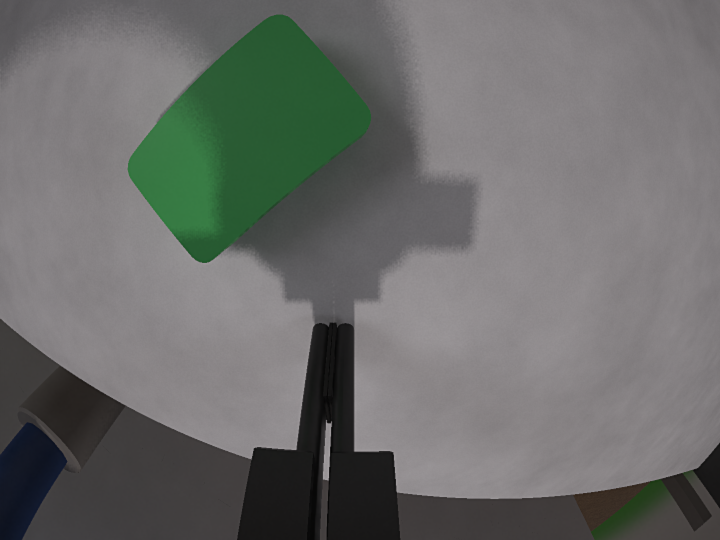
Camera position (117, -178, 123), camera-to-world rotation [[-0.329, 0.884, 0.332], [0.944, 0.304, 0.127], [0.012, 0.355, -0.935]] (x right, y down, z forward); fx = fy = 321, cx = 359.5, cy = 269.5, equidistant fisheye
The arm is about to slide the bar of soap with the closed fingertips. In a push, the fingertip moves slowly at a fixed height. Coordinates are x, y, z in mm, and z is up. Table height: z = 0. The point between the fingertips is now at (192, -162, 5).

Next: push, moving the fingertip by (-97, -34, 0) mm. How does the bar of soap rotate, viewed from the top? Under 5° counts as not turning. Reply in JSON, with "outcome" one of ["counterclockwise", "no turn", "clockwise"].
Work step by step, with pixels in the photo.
The push goes from (334, 338) to (328, 82).
In the photo, it goes mostly up.
The center of mass is at (243, 140). Projected to the push's height, it's at (249, 141).
The push's line passes right of the center of mass.
Pushing up, right of the center of mass, turns it counterclockwise.
Answer: {"outcome": "counterclockwise"}

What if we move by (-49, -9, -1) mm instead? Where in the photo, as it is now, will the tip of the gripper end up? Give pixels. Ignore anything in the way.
(349, 225)

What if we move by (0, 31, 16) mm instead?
(403, 379)

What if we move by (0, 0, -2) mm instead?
(334, 335)

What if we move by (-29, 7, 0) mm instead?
(373, 284)
